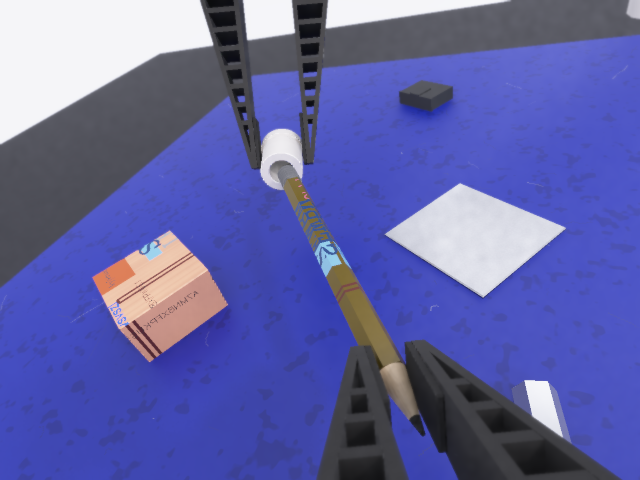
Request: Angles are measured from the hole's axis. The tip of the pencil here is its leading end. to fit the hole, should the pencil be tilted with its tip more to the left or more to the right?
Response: right
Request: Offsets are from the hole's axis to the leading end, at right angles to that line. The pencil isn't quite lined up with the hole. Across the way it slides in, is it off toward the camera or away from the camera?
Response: toward
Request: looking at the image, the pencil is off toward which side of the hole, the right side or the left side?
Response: the right side
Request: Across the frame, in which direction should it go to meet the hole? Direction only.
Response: left
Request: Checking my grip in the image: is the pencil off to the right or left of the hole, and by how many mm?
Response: Right, 2.5 mm
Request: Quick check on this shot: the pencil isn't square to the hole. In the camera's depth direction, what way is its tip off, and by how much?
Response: Away from the camera, 3°
